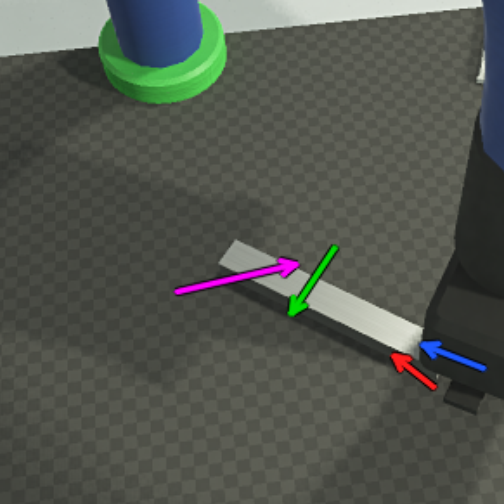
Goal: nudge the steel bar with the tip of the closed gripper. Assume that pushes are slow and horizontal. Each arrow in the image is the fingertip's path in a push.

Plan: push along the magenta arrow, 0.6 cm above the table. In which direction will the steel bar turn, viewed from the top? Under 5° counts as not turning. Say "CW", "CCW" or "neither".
CW
